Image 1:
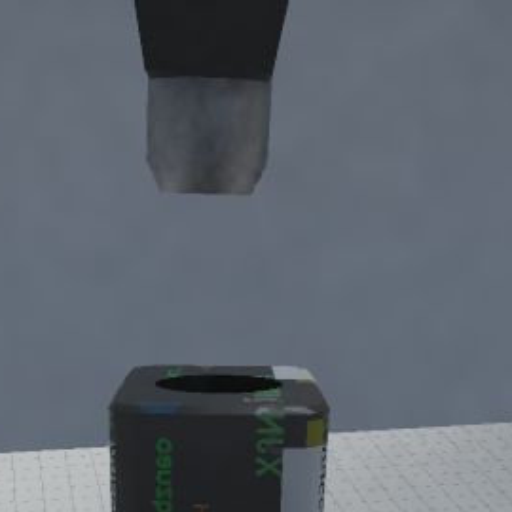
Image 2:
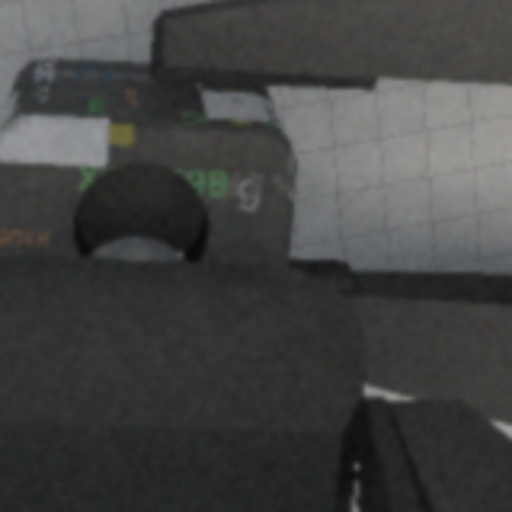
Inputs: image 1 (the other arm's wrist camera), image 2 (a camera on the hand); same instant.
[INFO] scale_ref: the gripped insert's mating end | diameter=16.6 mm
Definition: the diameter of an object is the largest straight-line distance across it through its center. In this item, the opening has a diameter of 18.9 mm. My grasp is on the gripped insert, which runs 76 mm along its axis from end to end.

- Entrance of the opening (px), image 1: x=218, y=383
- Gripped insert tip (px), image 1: x=205, y=193
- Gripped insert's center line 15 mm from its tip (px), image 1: x=210, y=69
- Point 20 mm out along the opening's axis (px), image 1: x=221, y=236
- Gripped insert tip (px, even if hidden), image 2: x=134, y=295
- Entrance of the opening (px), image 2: x=141, y=229
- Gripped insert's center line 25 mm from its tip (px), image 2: x=141, y=349
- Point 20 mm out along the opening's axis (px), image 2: x=142, y=266
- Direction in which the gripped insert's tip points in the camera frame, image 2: [-0.03, -0.34, 0.94]
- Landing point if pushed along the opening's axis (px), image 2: x=133, y=245
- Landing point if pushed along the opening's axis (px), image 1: x=203, y=382
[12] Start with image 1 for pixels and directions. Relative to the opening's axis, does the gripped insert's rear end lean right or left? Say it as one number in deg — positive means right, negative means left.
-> 2
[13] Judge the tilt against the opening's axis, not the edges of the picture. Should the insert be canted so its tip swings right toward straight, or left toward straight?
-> Right
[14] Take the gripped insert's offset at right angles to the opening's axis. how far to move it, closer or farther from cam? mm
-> closer, 1 mm
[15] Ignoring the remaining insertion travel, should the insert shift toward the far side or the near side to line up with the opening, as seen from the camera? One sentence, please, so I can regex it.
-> It should shift toward the near side.
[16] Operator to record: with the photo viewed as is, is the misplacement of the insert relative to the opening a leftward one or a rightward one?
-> Leftward
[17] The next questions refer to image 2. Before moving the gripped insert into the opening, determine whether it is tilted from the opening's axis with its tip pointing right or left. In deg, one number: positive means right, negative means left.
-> -1
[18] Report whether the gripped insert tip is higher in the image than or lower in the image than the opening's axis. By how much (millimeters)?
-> Lower, 2 mm
